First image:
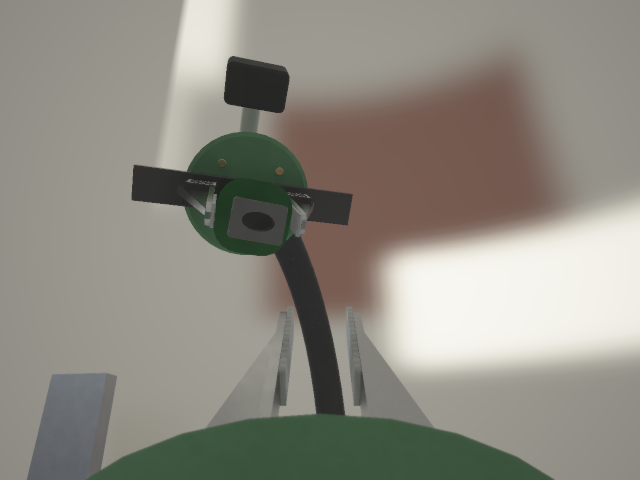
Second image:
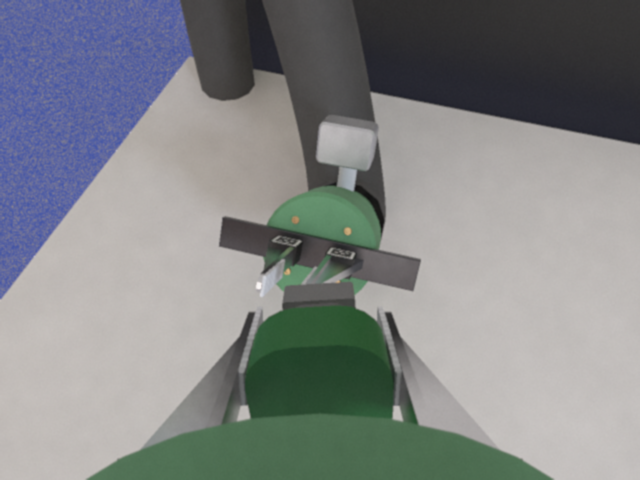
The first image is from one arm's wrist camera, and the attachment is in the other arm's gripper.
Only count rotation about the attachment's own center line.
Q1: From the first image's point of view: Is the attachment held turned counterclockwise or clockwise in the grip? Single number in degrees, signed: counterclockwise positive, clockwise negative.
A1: -4
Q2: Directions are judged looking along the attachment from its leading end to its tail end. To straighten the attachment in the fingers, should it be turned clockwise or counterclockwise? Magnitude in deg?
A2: 4° counterclockwise
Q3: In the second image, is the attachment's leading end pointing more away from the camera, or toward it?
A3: away
